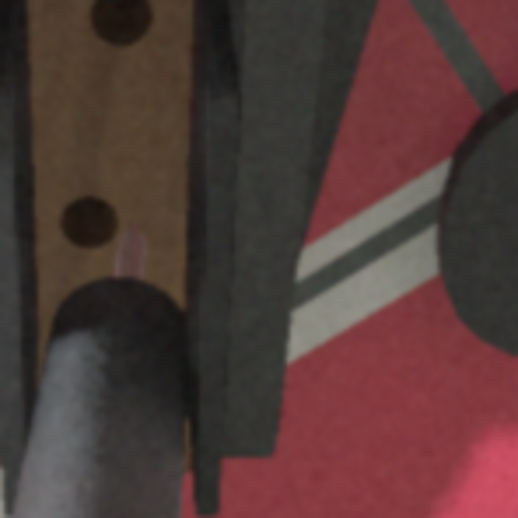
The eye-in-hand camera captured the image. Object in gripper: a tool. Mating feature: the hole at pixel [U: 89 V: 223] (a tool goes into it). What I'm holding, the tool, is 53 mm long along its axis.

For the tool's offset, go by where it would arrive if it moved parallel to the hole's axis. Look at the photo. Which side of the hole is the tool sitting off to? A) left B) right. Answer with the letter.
B
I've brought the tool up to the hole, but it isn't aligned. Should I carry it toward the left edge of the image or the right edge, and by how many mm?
The left edge, 3.4 mm
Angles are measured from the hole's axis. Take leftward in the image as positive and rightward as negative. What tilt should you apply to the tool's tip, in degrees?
4°
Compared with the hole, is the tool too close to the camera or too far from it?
Too close
